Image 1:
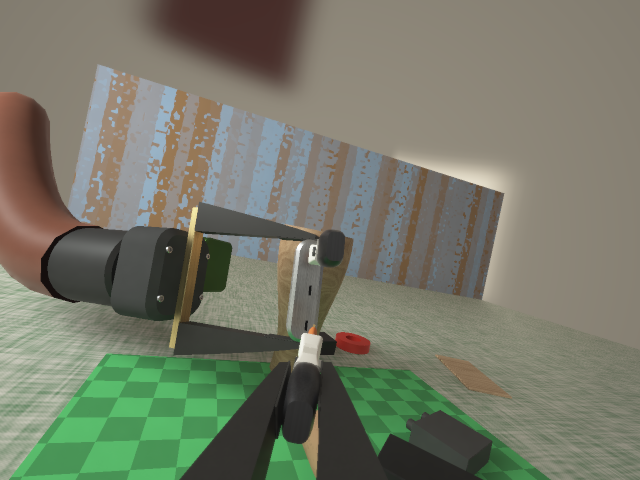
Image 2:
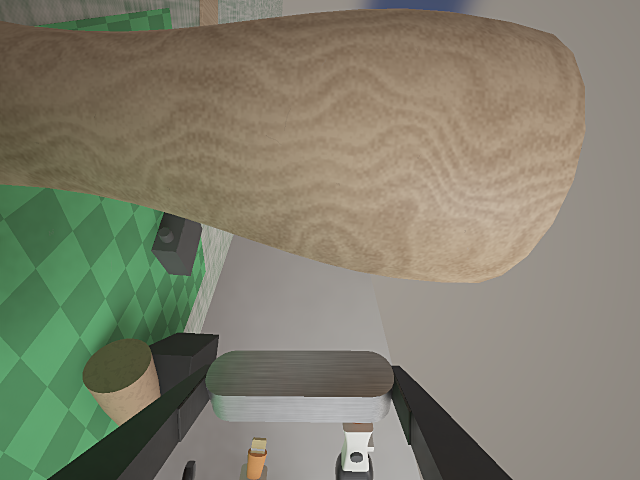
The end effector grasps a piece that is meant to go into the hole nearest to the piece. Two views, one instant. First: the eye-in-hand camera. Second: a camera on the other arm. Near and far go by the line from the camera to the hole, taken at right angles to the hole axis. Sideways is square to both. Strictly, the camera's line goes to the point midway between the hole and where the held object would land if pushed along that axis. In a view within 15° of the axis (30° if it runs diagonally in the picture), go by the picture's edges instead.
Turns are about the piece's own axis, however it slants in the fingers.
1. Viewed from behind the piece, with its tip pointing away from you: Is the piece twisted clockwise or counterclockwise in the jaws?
clockwise
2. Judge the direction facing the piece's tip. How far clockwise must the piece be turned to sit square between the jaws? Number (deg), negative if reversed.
11
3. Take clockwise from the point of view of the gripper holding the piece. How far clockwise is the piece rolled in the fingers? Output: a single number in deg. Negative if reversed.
11
